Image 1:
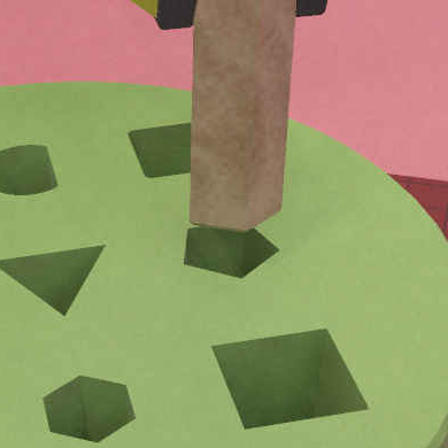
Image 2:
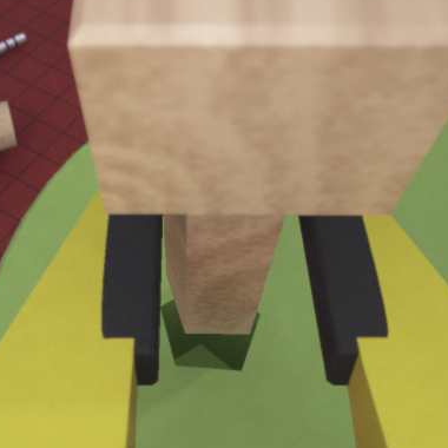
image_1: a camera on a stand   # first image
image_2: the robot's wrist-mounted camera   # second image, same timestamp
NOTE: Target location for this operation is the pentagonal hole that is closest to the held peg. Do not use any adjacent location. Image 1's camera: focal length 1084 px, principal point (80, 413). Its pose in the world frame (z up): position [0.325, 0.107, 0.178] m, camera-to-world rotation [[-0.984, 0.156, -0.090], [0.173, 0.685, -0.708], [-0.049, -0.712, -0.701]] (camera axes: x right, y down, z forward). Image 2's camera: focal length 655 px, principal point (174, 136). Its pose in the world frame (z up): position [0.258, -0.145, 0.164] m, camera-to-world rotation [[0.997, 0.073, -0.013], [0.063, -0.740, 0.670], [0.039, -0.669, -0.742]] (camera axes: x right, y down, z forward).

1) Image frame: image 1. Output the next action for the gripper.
Tilt the held peg's rear end 10° to the near side, pivoting on its tip. Roll it 3° clockwise, as seen from its rear end. Shift the held peg 2.2 mm to the far side. Then guide it straight in.
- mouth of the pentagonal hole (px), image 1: (227, 247)
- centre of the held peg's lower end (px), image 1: (230, 214)
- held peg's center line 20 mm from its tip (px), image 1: (234, 122)
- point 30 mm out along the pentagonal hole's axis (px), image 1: (234, 125)
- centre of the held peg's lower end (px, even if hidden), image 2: (216, 292)
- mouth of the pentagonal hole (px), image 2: (209, 325)
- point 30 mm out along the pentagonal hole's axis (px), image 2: (223, 248)
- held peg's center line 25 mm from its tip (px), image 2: (222, 242)
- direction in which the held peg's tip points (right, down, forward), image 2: [0.01, 0.54, 0.84]
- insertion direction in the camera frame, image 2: [-0.04, 0.67, 0.74]
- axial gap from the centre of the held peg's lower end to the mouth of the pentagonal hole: 10.2 mm
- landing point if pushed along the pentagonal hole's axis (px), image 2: (212, 316)
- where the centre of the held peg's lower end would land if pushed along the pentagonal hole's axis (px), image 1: (228, 253)
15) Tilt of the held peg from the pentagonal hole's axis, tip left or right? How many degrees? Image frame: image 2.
right, 1°
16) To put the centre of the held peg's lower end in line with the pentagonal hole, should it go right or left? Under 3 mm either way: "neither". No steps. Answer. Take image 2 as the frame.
neither
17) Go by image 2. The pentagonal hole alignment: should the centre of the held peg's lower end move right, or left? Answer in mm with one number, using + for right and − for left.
-0.2
